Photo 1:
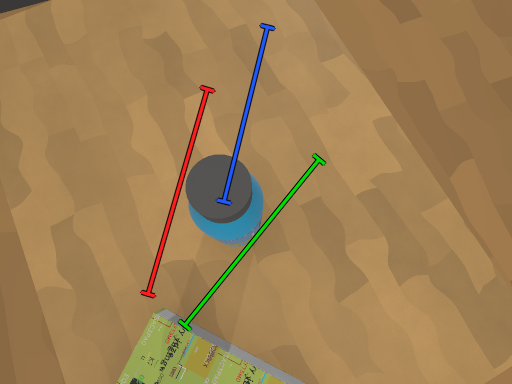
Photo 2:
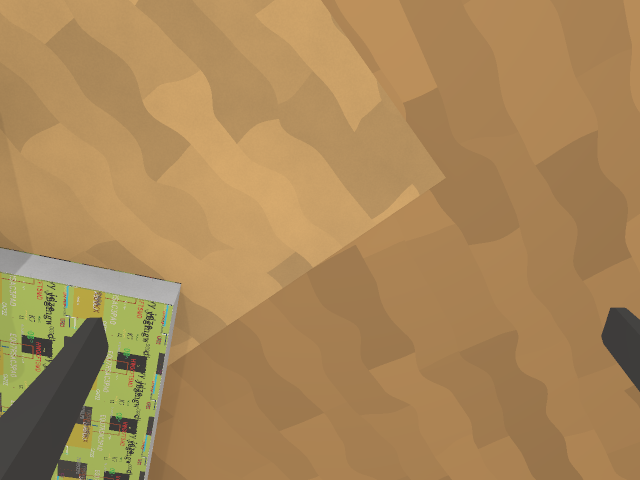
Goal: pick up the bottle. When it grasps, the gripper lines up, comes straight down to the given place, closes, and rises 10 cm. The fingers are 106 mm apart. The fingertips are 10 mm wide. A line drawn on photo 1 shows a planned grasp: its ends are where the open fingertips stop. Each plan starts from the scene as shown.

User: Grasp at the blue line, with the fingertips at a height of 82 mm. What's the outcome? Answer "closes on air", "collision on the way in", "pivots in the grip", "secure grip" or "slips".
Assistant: collision on the way in

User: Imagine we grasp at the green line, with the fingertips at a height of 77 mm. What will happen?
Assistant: The fingers miss it, and close on air.
